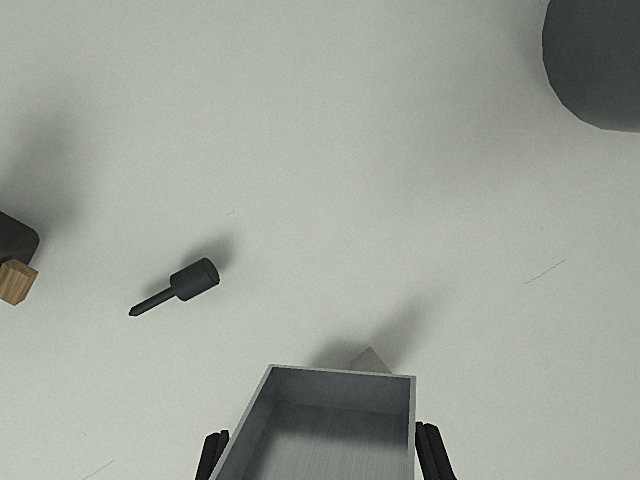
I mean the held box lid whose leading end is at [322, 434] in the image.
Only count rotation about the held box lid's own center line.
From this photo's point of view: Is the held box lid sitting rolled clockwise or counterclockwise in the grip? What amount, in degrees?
clockwise, 13°

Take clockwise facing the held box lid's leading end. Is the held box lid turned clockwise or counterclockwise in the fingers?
clockwise
